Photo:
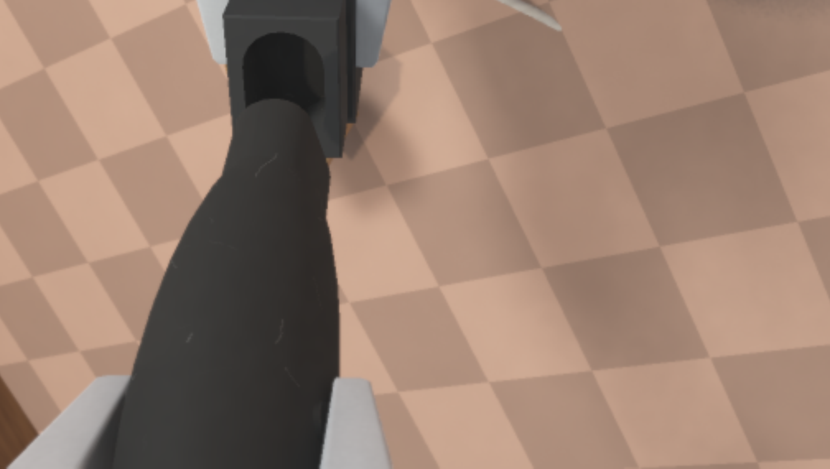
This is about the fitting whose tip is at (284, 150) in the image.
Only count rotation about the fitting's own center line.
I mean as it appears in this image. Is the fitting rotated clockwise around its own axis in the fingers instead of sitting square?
no
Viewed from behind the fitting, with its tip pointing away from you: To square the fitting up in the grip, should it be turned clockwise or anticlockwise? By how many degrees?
15° clockwise
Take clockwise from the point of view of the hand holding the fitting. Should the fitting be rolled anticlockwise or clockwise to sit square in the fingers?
clockwise
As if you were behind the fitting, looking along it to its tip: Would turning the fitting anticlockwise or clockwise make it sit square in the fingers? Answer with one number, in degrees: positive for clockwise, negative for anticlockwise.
15
